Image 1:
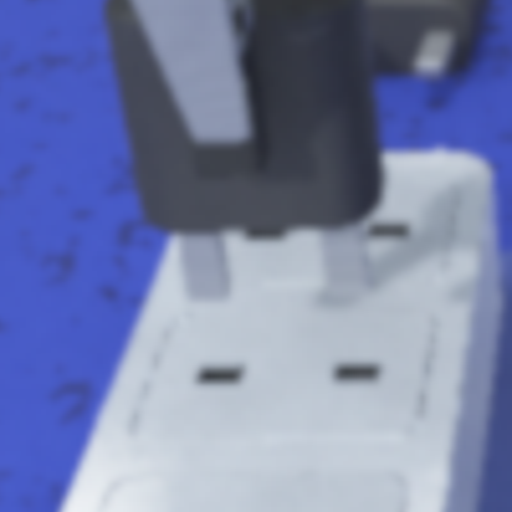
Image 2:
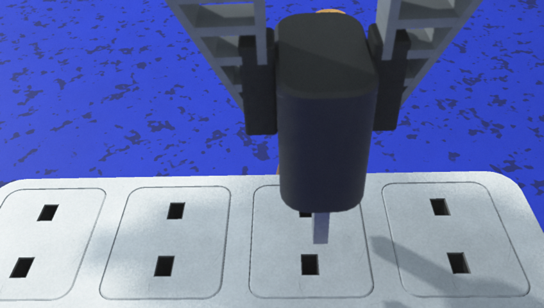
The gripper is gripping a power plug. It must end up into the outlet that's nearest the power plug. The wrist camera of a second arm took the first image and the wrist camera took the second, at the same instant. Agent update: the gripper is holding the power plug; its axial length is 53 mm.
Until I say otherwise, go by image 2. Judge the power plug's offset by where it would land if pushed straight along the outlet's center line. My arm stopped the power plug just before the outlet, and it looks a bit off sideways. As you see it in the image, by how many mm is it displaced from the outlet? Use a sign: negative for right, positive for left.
-2.2 mm
